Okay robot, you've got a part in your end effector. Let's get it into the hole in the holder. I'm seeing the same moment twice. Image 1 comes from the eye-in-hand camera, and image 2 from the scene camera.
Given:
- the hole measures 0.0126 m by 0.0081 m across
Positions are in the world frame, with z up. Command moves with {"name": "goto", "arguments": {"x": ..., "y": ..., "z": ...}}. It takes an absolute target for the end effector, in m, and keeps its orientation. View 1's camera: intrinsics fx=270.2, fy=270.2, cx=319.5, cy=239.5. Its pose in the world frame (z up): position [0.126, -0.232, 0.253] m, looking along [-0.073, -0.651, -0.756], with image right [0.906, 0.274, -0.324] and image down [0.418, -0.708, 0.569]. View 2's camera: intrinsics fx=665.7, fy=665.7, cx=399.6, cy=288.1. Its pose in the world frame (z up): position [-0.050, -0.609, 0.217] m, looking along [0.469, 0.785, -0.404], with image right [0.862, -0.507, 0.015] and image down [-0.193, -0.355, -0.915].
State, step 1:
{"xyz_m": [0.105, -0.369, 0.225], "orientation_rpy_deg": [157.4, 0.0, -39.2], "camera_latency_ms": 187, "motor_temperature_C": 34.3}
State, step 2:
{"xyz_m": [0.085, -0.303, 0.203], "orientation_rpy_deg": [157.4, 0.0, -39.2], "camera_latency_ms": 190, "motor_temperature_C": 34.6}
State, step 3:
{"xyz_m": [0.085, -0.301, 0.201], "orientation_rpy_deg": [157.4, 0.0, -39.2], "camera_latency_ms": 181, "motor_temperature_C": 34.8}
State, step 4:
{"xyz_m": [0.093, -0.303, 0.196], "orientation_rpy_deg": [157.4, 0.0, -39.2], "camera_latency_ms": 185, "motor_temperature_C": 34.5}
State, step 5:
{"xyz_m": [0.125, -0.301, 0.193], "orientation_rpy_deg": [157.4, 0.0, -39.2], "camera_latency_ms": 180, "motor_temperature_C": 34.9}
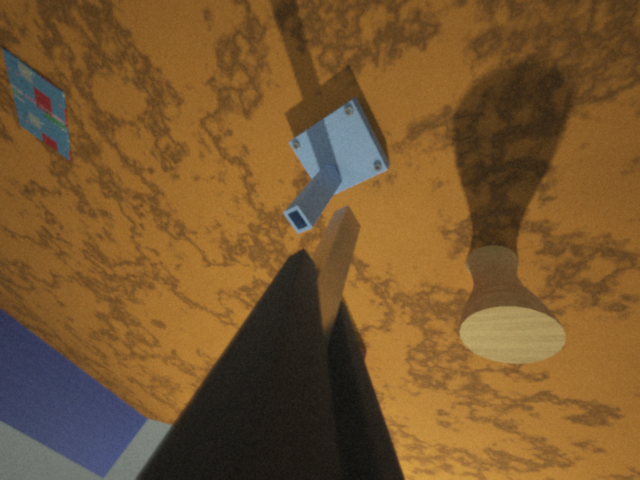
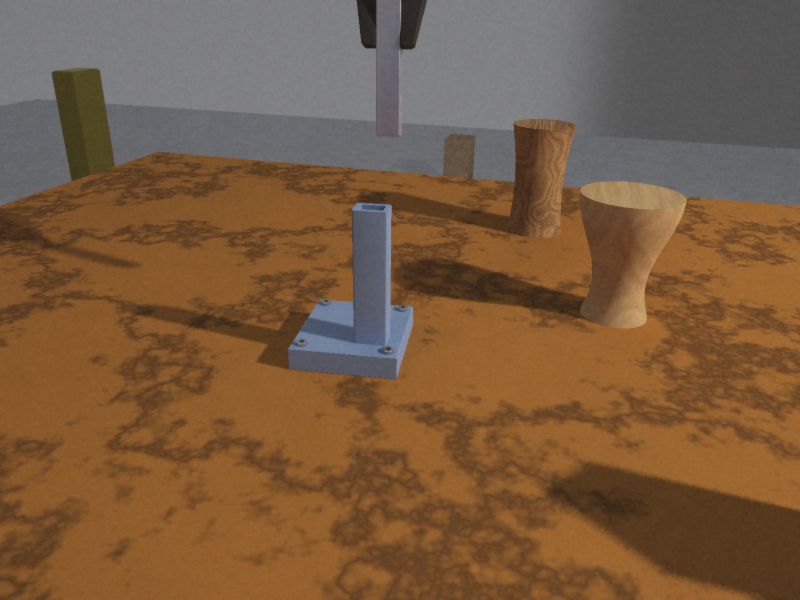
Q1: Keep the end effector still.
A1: {"name": "goto", "arguments": {"x": 0.125, "y": -0.301, "z": 0.193}}
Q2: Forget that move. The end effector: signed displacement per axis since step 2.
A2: [0.040, 0.002, -0.010]
